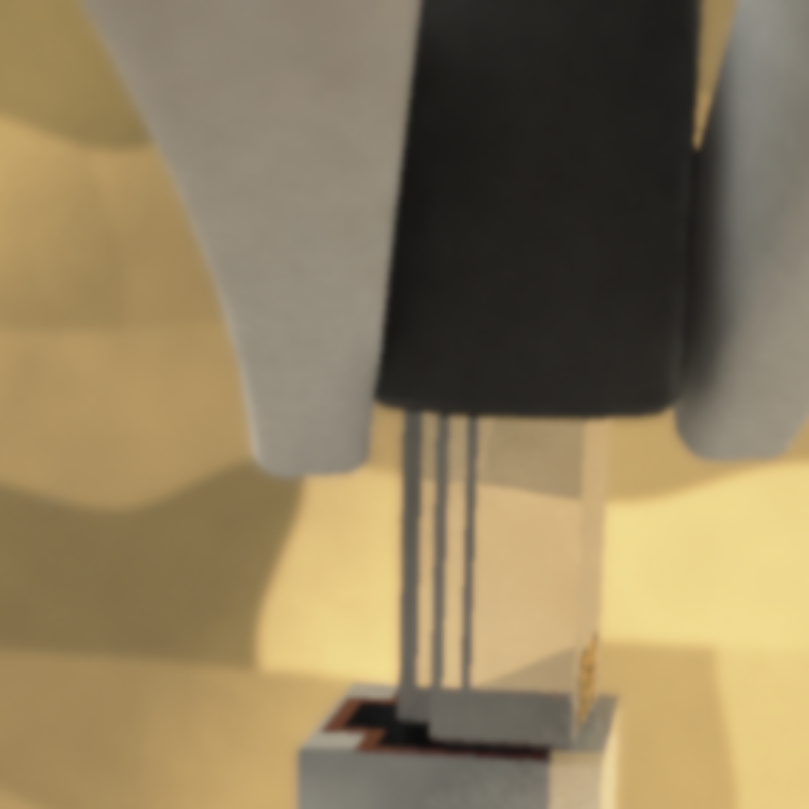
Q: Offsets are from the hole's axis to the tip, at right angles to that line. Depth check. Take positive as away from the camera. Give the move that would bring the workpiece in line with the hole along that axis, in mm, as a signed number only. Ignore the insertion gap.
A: +1.0
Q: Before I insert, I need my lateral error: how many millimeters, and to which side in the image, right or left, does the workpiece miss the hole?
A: 2.4 mm, right
